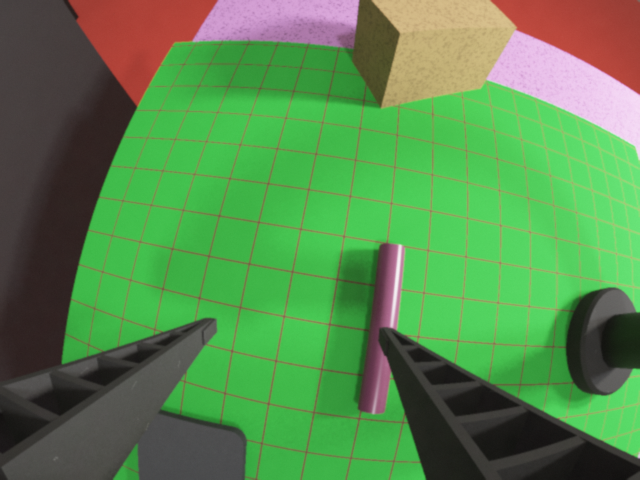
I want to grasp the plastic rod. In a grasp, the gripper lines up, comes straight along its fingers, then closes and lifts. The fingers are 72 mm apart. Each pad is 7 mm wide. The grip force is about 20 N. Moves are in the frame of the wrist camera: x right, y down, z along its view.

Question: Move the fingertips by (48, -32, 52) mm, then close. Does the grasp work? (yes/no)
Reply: no
